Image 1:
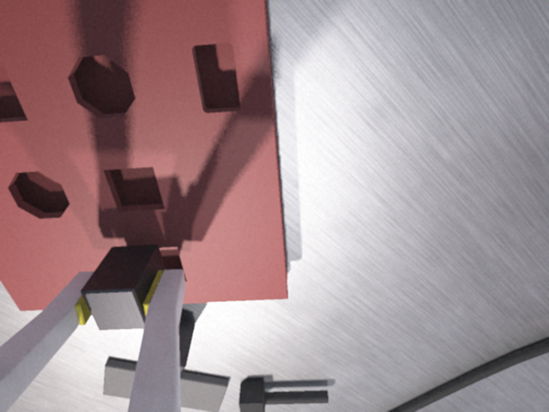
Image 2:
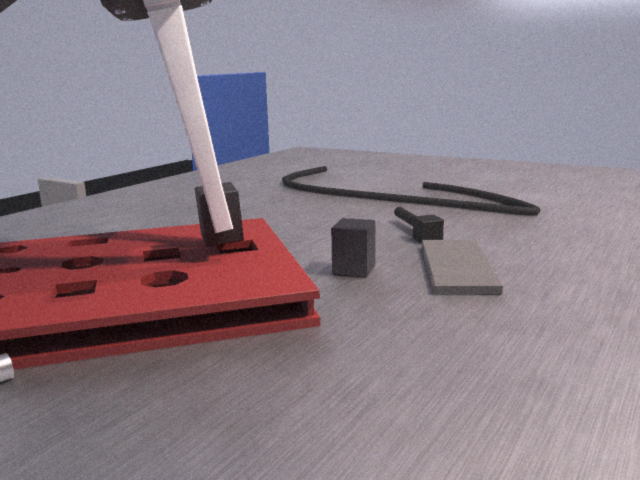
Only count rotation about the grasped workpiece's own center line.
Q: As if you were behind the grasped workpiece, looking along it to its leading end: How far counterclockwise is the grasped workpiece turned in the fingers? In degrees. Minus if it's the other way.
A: 6

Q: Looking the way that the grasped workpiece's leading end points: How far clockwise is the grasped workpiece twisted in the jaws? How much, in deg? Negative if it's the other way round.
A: -6

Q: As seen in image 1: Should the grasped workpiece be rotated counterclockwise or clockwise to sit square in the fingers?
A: Clockwise
